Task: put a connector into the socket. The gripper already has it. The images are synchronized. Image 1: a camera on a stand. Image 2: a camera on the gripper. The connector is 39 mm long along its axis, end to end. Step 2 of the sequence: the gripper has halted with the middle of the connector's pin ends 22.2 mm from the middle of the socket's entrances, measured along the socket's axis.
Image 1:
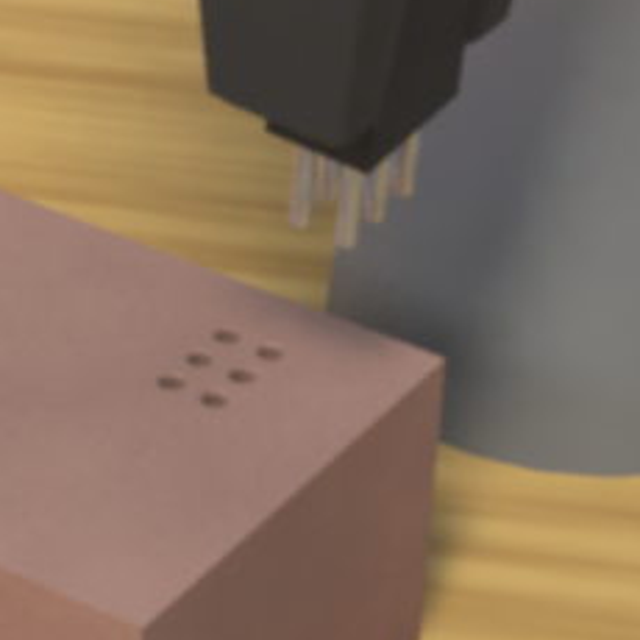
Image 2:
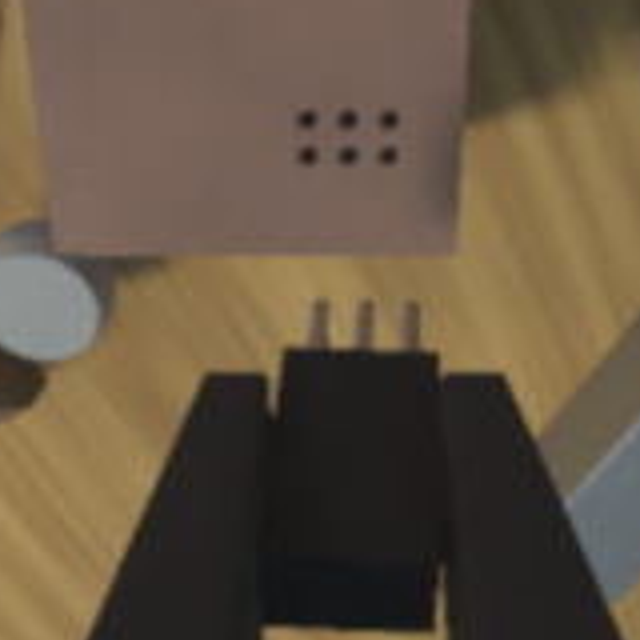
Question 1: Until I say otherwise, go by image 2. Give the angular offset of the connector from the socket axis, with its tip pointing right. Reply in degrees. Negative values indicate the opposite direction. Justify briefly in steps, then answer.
Tip at (366, 323)
30 mm back along its center line: (351, 526)
If it were straight, that would be at (368, 511)
The difference has a component of 16.7 px left
At about 10.72 px/mm, that's 16.7 / 10.72 = 1.6 mm
Its rear end leans asin(1.6 / 30) = 3° that way, so its tip points right
So: 3
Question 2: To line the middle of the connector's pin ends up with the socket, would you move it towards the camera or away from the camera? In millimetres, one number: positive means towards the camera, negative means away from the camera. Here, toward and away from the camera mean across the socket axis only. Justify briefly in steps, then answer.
Image 2: tip at (366, 323), socket at (349, 138)
Image 1: tip at (351, 206), socket at (221, 366)
Let g be the gap along the axis, d the offset away from image 2's camera, and s the offset to the right in image 2
s ≈ 2.0 mm
In image 2 it looks 20.9 mm out along the axis: 0.44 g + 0.9 d - 0.01 s = 20.9
In image 1 it looks 15.8 mm out along the axis: 0.83 g - 0.29 d + 0.48 s = 15.8
Solving: g = 22.2 mm, d = 12.4 mm
So: 12.4
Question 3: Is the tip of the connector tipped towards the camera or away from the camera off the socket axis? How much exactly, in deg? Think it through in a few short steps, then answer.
Tip at (366, 323)
30 mm back along its center line: (351, 526)
If it were straight, that would be at (368, 511)
The difference has a component of 15.8 px away from the camera
At about 7.41 px/mm, that's 15.8 / 7.41 = 2.1 mm
Its rear end leans asin(2.1 / 30) = 4° that way, so its tip points towards the camera
So: 4° towards
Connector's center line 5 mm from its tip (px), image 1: (356, 163)
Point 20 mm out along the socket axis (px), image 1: (229, 194)
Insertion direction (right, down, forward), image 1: [0.01, 0.82, 0.58]
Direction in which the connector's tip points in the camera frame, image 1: [-0.02, 0.76, 0.64]
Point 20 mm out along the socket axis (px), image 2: (348, 220)
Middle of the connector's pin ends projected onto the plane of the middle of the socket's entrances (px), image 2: (365, 223)
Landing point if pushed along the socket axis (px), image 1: (337, 398)
